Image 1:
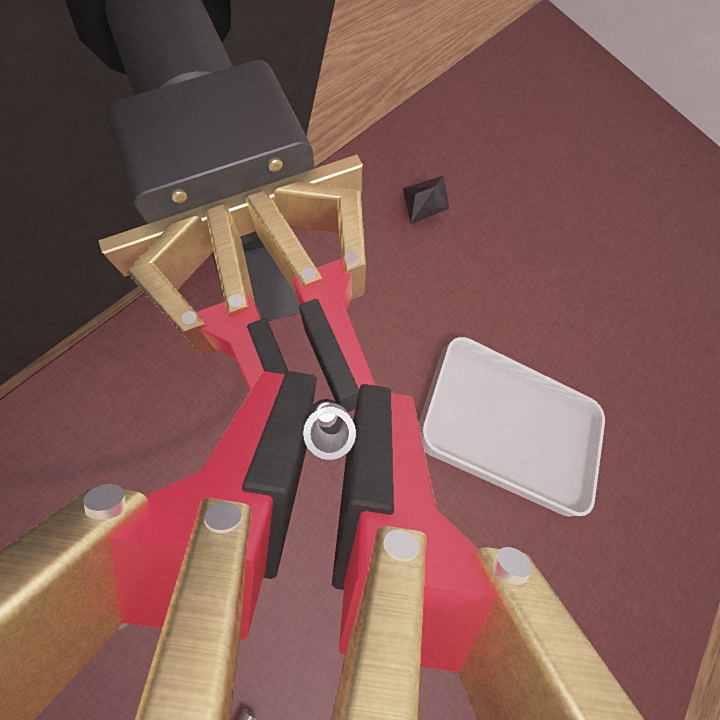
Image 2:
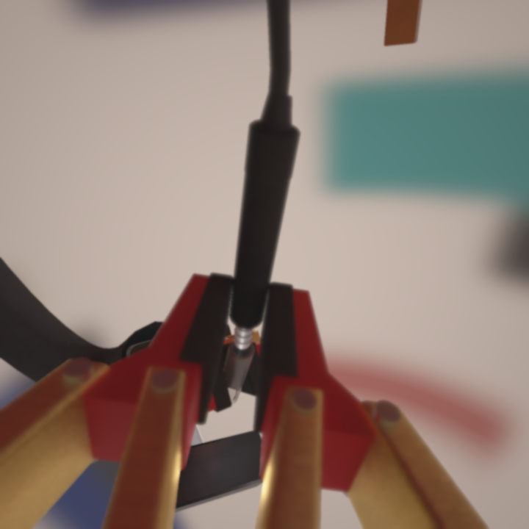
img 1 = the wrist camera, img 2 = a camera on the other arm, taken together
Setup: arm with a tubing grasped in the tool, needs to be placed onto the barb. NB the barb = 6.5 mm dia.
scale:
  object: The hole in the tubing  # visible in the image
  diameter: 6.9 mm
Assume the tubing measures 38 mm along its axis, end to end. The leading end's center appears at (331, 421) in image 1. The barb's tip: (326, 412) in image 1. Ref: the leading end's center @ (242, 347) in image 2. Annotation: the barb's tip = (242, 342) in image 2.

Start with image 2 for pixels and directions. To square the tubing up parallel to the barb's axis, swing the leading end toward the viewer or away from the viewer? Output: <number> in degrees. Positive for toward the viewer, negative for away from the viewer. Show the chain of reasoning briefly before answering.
Leading end at (242, 347)
30 mm back along its center line: (230, 385)
If it were straight, that would be at (234, 394)
The difference has a component of 7.5 px away from the viewer
At about 2.18 px/mm, that's 7.5 / 2.18 = 3.4 mm
Its tail end leans asin(3.4 / 30) = 7° that way, so its leading end points toward the viewer
Answer: -7
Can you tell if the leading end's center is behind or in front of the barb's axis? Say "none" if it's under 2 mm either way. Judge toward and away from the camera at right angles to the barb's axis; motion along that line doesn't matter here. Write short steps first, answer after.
Leading end at (242, 347), barb at (242, 342)
Gap along the axis ≈ 6.5 mm
Pushed straight on, it lands at (243, 335)
Its miss has a component of 7.3 px away from the viewer
Scale that way ≈ 2.29 px/mm
Offset = 7.3 / 2.29 = 3.2 mm
Answer: Behind
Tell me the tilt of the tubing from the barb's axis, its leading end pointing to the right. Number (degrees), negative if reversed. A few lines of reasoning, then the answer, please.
Leading end at (242, 347)
30 mm back along its center line: (230, 385)
If it were straight, that would be at (234, 394)
The difference has a component of 5.3 px to the left
At about 2.41 px/mm, that's 5.3 / 2.41 = 2.2 mm
Its tail end leans asin(2.2 / 30) = 4° that way, so its leading end points to the right
Answer: 4
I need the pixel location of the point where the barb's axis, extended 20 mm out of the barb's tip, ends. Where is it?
(236, 377)
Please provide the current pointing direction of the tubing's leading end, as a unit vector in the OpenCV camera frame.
[0.20, -0.70, -0.68]
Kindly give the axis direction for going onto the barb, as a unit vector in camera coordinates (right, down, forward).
[0.14, -0.79, -0.60]
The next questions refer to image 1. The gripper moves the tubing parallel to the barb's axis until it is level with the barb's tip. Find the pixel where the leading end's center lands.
(331, 423)
